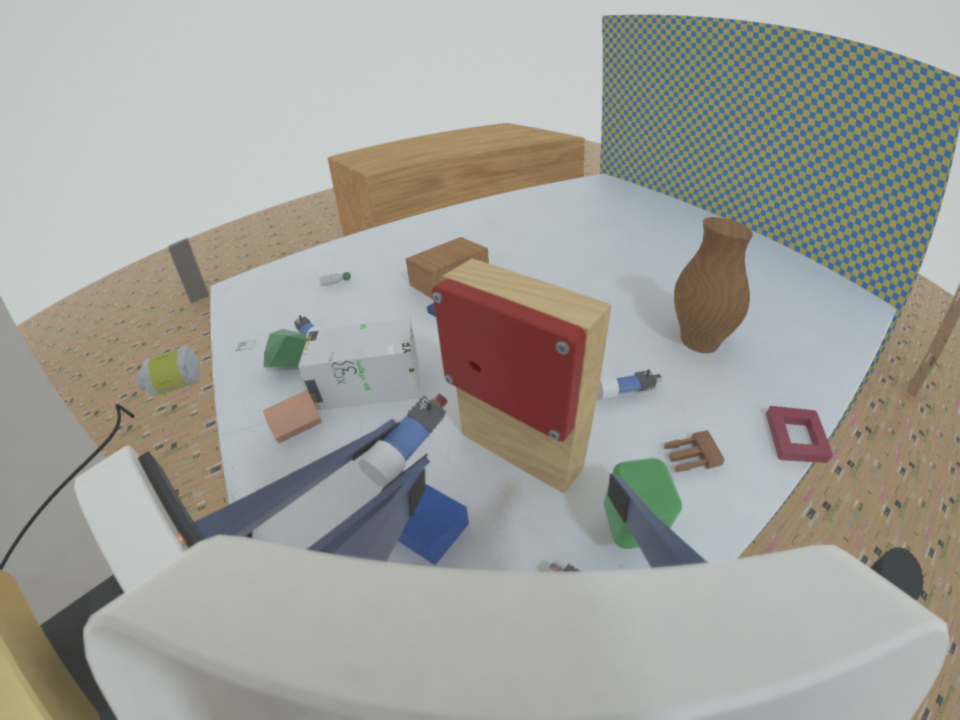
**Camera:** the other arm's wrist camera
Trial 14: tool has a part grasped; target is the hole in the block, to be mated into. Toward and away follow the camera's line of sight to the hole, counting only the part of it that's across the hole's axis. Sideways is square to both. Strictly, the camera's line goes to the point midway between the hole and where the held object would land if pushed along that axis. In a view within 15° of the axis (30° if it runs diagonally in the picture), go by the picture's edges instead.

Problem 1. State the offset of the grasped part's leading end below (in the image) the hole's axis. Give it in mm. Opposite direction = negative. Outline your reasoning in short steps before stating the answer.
Tip at [441, 398], hole at [474, 366]
Gap along the axis ≈ 27.4 mm
Pushed straight in, it lands at [476, 369]
Its miss has a component of 3.1 px down in the image
Scale that way ≈ 1.87 px/mm
Offset = 3.1 / 1.87 = 1.7 mm
Final answer: 1.7
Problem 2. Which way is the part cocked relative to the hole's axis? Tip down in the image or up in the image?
Up
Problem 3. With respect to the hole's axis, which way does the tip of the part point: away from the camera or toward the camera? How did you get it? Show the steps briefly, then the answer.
If it were straight, the part would be seen about 62° from end-on
It's seen about 57° from end-on
Its tail end leans 62 - 57 = 5° toward the camera, so its tip points away from the camera
Final answer: Away
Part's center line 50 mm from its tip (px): [379, 467]
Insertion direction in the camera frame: [0.64, -0.52, 0.57]
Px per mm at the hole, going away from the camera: 1.0
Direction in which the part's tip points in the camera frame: [0.51, -0.56, 0.65]
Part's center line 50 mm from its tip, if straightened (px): [367, 460]
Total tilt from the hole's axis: 9°
